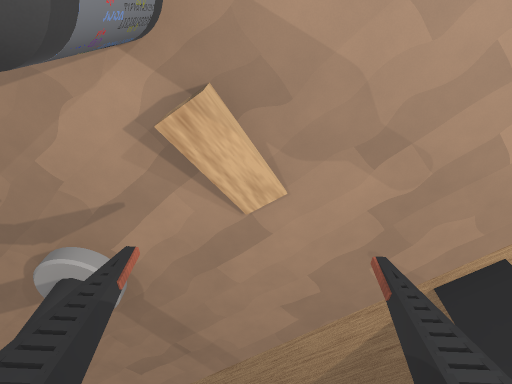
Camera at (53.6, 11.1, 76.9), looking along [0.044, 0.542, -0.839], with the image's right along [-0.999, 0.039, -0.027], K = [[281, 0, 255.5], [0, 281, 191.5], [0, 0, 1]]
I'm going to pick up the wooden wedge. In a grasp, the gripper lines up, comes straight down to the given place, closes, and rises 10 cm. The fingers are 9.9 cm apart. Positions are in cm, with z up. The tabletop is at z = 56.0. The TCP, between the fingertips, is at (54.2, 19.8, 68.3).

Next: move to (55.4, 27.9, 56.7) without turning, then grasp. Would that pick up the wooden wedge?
No.

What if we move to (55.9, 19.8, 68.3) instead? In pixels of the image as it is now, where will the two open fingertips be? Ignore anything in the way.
(101, 250) and (331, 260)

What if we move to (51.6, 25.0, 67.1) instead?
(217, 302) and (395, 309)

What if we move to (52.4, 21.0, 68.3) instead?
(186, 269) and (408, 278)

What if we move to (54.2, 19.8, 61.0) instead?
(181, 169) and (335, 175)

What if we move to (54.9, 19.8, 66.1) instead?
(143, 219) and (344, 227)

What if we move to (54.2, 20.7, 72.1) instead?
(103, 352) and (403, 365)

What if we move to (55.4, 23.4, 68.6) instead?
(133, 308) and (335, 316)
